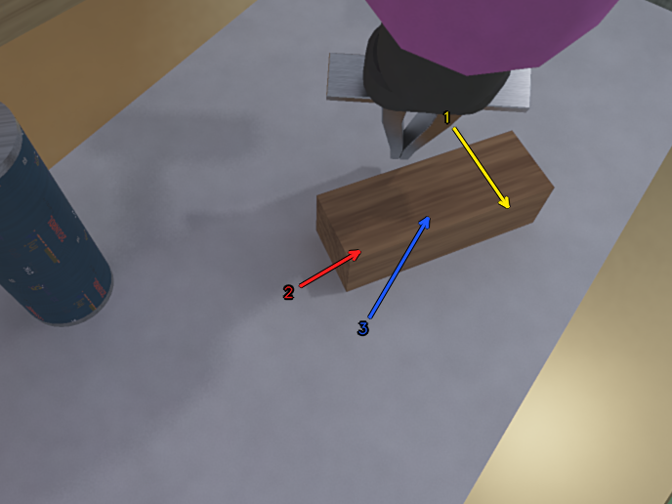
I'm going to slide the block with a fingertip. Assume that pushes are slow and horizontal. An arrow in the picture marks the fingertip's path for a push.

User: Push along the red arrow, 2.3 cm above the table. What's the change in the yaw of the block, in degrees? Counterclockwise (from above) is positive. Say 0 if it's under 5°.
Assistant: 0
